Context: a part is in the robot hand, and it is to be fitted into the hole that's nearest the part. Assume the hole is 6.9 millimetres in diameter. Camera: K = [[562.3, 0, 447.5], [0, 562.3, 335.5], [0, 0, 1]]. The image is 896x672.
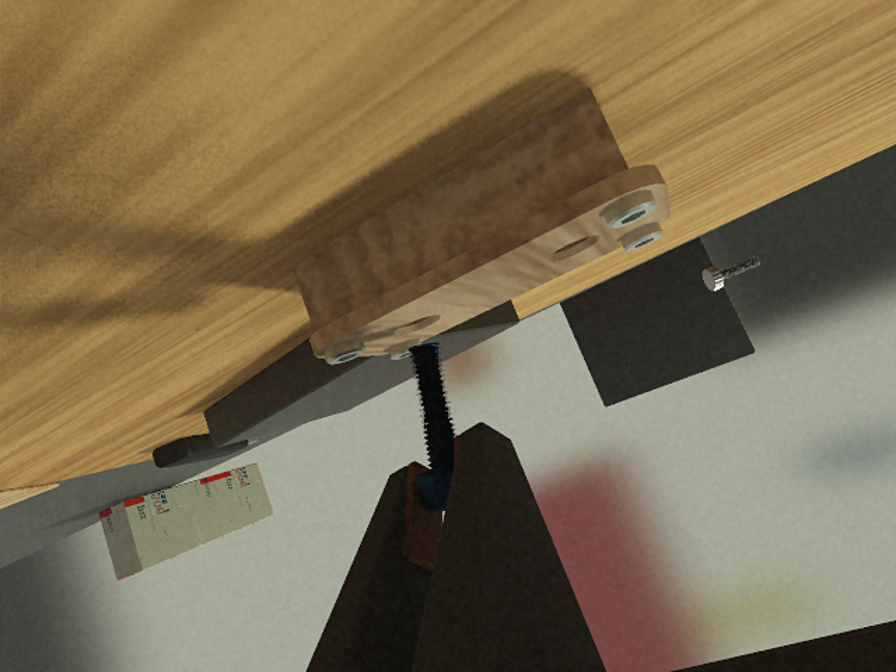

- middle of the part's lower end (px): (423, 345)
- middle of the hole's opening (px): (417, 325)
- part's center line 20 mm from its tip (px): (443, 457)
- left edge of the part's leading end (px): (407, 348)
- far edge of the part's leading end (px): (424, 346)
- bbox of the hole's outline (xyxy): [399, 317, 435, 333]
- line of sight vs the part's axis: 85 deg
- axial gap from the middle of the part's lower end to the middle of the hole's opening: 3.8 mm
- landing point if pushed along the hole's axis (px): (415, 325)
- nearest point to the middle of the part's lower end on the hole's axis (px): (424, 345)
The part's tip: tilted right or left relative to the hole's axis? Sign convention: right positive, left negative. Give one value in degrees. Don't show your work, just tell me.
11
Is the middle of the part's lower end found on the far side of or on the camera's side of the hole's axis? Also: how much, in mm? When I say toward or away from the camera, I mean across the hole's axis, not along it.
camera's side, 0.2 mm
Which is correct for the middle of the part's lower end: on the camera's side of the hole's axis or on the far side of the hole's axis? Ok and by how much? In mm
camera's side, 0.2 mm
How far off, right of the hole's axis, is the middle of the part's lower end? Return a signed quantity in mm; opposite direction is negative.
-0.2
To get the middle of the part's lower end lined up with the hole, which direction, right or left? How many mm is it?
right, 0.2 mm
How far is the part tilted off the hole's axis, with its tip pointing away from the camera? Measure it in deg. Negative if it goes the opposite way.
-5
